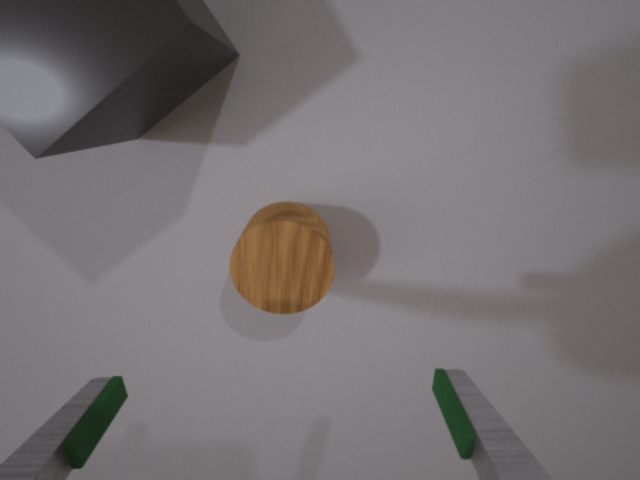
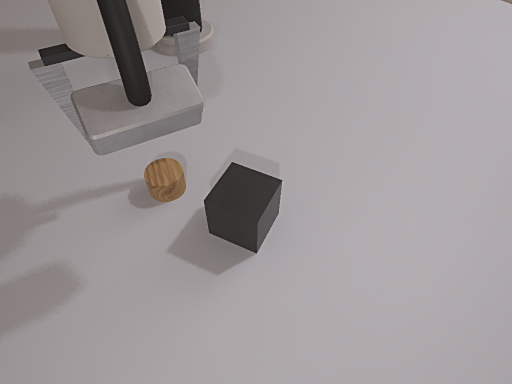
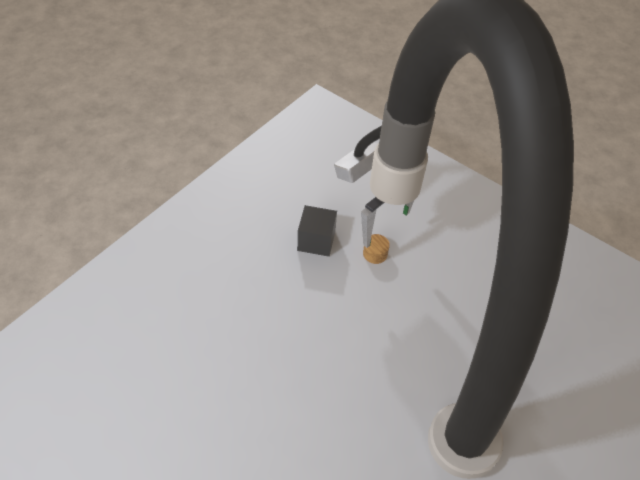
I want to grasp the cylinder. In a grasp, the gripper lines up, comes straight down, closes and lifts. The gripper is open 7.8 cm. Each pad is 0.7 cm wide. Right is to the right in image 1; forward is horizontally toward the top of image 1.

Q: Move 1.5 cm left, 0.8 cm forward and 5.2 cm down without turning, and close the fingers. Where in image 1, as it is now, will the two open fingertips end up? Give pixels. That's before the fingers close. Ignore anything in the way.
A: (153, 265) and (353, 261)

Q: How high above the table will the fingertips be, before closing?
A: 1.4 cm

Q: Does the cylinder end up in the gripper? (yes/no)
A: yes
